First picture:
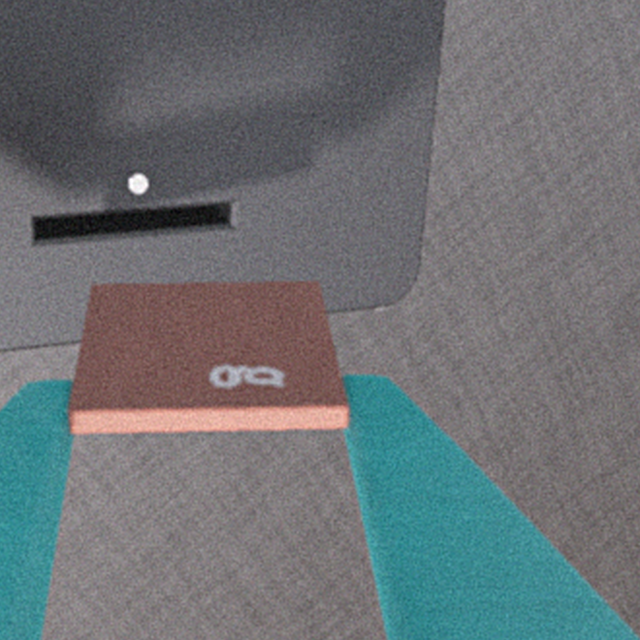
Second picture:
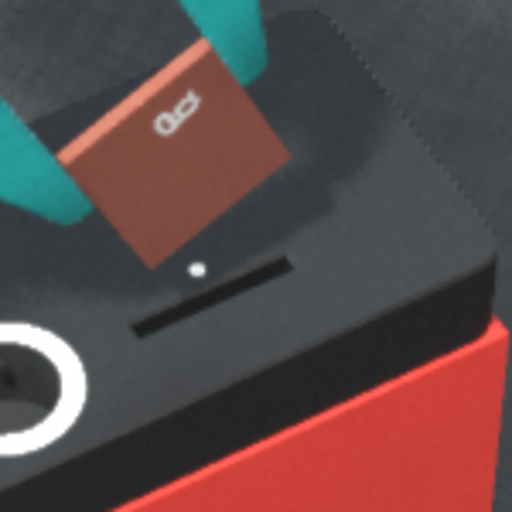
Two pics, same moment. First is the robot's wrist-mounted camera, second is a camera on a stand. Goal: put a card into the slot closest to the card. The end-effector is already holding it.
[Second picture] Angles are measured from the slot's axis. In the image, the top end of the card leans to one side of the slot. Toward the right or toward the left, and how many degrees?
Toward the left, 19°

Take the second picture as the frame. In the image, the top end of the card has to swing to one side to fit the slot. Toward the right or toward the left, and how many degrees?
Toward the right, 19°

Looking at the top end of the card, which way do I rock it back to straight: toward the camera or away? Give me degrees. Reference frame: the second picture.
Away from the camera, 12°

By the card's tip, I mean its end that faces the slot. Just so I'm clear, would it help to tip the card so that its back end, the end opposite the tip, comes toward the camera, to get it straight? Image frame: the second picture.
No

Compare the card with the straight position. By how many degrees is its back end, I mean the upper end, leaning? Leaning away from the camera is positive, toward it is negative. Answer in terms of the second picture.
-12°

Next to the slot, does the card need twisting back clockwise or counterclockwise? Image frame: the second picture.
clockwise

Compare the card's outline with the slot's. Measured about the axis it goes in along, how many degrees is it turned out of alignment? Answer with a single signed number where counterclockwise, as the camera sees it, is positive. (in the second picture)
+3 degrees

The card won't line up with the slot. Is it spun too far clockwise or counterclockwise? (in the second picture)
It's spun 3° too far counterclockwise.

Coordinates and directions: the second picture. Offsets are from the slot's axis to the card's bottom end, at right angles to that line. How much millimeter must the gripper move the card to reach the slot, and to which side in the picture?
1 mm to the left

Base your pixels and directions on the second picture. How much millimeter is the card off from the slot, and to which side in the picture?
1 mm to the right

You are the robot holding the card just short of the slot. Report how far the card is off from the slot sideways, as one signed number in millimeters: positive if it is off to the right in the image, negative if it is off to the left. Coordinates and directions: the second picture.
+1 mm

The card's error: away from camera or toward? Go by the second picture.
Toward the camera.

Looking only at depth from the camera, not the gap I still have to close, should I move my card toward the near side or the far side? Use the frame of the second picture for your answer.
Toward the far side.

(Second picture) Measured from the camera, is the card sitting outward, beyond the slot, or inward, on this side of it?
Inward
